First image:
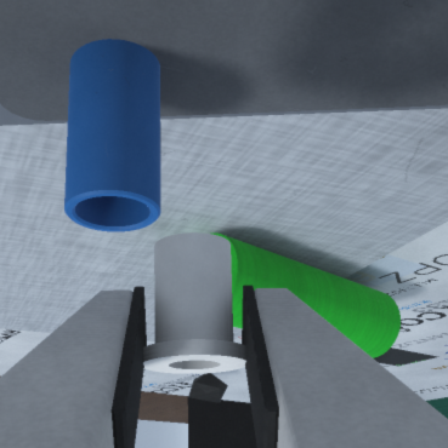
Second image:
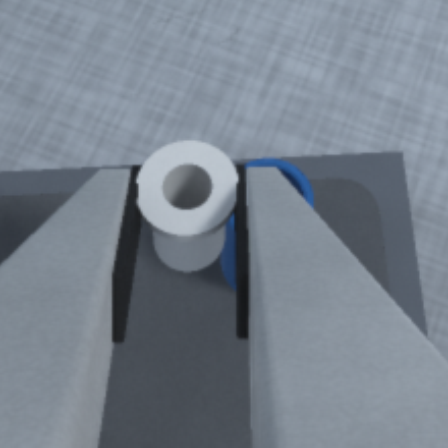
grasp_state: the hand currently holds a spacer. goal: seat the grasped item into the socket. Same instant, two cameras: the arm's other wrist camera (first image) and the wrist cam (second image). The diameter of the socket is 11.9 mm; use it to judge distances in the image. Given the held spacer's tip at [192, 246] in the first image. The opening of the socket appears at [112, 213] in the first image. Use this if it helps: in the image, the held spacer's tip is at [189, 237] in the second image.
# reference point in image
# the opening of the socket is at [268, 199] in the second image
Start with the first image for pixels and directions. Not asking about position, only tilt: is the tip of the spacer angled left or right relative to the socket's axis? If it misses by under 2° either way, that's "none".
none

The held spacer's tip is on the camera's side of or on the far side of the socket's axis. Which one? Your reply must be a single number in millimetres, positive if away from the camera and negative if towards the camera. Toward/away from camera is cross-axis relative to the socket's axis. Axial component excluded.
-11.0

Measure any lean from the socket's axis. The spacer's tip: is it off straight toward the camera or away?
Toward, by 2°.

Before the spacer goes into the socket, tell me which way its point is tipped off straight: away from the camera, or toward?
Toward

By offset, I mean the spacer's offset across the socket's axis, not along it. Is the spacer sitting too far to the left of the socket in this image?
No

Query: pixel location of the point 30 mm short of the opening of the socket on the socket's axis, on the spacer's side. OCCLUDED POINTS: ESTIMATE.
[109, 402]

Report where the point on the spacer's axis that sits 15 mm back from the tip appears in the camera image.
[194, 351]

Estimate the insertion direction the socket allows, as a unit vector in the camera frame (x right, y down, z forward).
[-0.01, -0.96, 0.27]

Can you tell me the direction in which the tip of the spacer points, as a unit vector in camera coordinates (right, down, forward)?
[-0.02, -0.97, 0.23]

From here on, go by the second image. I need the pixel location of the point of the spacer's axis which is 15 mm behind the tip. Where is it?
[187, 192]

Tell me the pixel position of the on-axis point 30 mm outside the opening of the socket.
[276, 114]

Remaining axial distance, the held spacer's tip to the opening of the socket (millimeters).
9.8 mm

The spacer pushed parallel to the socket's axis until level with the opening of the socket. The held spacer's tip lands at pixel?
[190, 261]

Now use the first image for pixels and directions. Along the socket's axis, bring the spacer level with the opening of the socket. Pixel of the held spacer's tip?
[191, 182]
